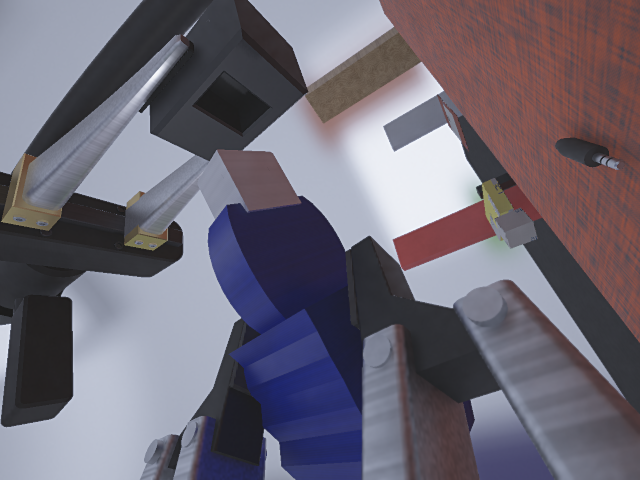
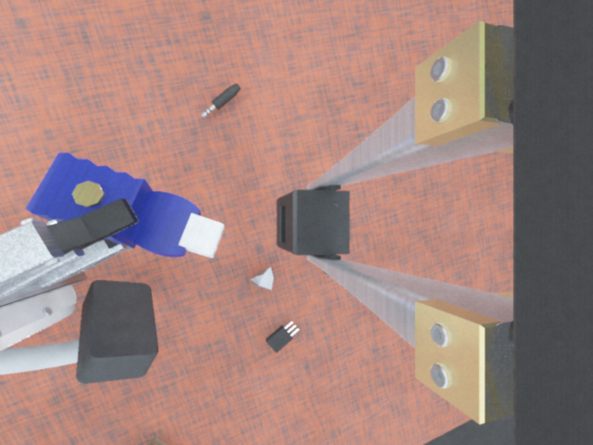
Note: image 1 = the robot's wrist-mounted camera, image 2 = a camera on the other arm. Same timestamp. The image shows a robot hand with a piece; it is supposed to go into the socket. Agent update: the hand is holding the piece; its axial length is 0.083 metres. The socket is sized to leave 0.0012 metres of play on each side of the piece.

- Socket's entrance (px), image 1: (234, 107)
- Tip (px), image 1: (234, 165)
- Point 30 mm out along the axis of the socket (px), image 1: (247, 174)
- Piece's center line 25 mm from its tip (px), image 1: (277, 245)
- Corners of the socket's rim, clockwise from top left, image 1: (224, 73), (270, 109), (242, 134), (195, 105)
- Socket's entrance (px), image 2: (282, 224)
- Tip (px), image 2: (218, 241)
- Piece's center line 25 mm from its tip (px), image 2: (172, 226)
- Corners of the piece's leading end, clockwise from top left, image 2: (223, 224), (223, 229), (213, 257), (212, 254)
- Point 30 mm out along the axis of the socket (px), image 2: (227, 224)
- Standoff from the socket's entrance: 34.6 mm
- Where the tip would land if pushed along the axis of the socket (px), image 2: (280, 240)
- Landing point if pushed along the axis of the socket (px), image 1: (220, 82)

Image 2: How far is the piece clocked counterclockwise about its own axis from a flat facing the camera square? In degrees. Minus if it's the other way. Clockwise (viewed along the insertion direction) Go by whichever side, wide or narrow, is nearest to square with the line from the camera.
9

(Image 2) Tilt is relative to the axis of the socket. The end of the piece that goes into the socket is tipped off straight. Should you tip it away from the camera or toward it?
away

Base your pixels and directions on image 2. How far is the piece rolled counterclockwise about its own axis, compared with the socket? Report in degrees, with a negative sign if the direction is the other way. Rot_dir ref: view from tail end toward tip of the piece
13

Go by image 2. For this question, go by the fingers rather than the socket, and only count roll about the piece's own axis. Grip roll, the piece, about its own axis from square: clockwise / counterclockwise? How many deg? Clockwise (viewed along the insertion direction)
13 deg counterclockwise

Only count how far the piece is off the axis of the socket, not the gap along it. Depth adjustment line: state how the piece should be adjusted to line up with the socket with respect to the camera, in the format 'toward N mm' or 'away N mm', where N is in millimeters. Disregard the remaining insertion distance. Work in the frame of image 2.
toward 4.8 mm

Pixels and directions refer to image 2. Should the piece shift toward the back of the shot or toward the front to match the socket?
Toward the front

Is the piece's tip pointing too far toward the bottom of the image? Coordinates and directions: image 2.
Yes

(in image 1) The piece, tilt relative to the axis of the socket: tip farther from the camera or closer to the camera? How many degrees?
11 deg closer

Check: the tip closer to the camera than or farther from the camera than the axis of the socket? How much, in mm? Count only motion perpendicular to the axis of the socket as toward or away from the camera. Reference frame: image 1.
9.9 mm closer

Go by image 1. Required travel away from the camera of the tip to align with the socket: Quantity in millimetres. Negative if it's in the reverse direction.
9.9

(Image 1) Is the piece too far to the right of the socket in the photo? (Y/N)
N

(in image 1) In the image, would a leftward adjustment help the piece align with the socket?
No

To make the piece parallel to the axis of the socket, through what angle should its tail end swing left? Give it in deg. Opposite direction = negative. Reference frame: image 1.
16

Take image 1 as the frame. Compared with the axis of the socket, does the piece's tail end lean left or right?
Right
